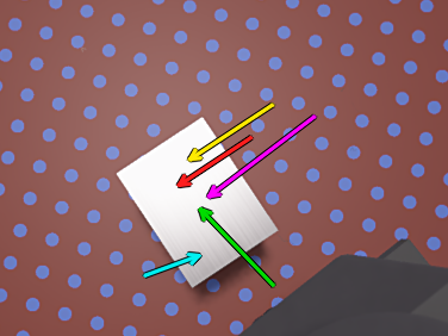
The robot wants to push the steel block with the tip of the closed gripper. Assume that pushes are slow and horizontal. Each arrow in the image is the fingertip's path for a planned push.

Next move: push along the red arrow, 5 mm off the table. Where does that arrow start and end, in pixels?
From (250, 137) to (179, 185)

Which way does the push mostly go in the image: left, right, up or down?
left

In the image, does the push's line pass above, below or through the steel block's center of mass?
Above it

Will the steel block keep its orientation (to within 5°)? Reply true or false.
false
